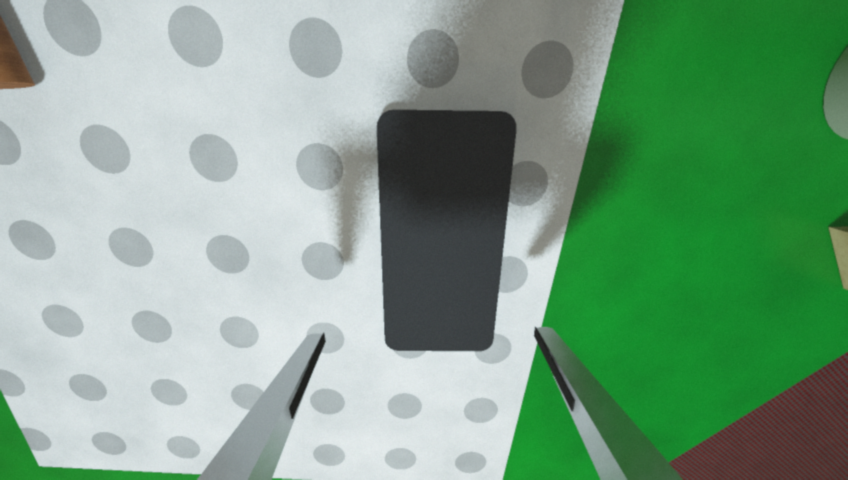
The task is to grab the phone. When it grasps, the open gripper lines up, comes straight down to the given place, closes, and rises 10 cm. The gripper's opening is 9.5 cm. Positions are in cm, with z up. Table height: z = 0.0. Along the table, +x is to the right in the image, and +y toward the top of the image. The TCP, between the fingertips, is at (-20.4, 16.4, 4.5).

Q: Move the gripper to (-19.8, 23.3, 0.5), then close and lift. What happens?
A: It's held firmly, and lifts cleanly.
